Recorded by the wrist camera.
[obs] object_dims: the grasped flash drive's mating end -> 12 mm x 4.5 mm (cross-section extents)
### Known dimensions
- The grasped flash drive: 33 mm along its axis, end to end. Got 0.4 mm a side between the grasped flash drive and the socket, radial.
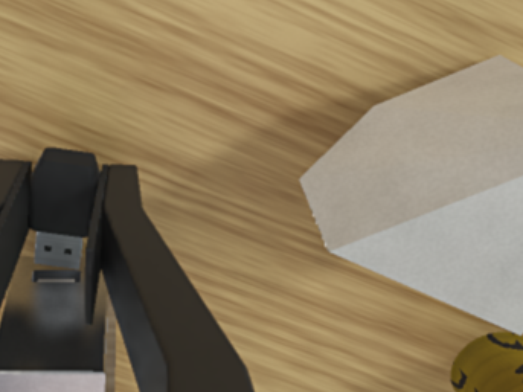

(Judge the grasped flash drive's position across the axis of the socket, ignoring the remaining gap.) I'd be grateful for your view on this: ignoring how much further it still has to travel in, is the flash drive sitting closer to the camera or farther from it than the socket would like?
farther
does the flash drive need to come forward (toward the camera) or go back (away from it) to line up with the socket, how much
forward, 2.1 mm
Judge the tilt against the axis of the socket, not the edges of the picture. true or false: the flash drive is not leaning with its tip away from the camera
false
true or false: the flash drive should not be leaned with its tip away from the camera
true
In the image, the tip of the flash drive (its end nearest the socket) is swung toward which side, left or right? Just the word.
left
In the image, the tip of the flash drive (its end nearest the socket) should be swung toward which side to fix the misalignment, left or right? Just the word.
right
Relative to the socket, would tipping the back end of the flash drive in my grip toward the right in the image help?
No
